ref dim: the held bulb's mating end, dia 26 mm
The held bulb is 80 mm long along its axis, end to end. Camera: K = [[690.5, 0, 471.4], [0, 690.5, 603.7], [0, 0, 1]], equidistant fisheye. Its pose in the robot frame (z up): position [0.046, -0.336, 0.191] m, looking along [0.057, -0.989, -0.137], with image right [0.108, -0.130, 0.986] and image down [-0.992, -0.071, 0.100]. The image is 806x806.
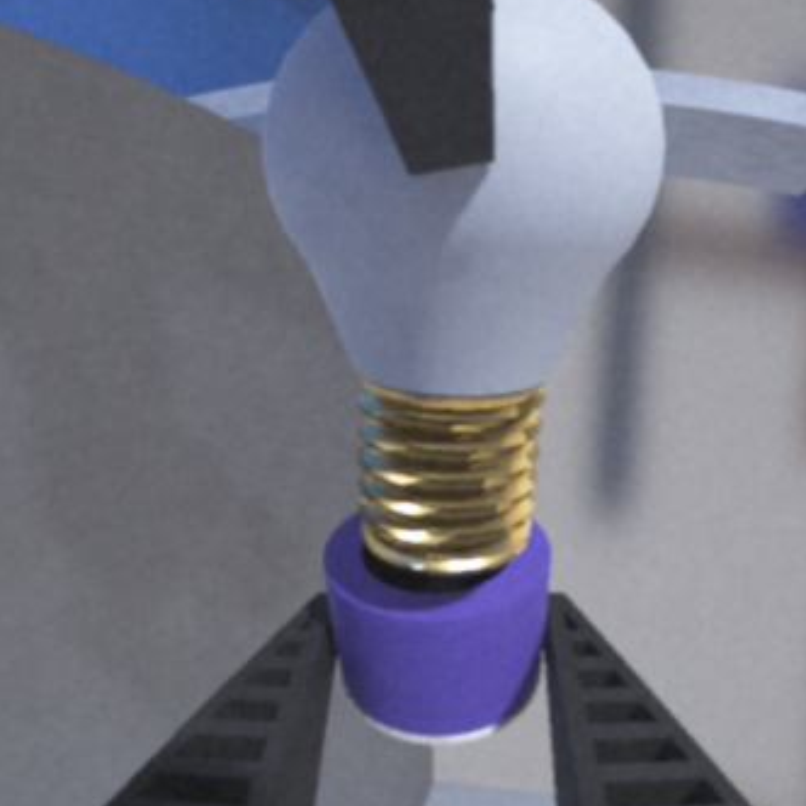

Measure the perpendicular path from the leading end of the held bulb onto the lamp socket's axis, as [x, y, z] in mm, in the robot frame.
[8.0, -8.7, -4.2]
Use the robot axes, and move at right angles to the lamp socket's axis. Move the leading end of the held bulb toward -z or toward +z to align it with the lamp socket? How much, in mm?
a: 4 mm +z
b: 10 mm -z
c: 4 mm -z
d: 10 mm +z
c
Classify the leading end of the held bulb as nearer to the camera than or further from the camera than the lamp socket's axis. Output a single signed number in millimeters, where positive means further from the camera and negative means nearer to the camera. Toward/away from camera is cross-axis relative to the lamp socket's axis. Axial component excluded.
-12
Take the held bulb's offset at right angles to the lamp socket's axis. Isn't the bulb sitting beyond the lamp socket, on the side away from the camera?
No
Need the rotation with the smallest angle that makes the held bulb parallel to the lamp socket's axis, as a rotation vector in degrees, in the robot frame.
[-2, 2, 3]
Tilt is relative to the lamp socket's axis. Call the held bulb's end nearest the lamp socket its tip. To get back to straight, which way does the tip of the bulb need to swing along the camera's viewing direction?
Away from the camera
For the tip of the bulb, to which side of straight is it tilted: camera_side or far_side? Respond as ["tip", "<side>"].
["tip", "camera_side"]
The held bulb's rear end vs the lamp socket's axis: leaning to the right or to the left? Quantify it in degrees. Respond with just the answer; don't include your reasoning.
3° right
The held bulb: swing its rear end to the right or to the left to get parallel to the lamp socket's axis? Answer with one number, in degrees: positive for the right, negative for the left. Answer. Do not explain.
-3
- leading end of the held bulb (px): (445, 532)
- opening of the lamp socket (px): (436, 547)
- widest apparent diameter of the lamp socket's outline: 152 px
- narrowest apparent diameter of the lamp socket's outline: 85 px
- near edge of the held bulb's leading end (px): (447, 575)
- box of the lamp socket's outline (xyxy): [360, 508, 512, 594]
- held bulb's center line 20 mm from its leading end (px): (450, 406)
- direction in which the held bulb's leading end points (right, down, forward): [-0.05, 0.81, 0.59]
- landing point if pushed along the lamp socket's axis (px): (447, 590)
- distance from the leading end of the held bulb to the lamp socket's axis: 13 mm
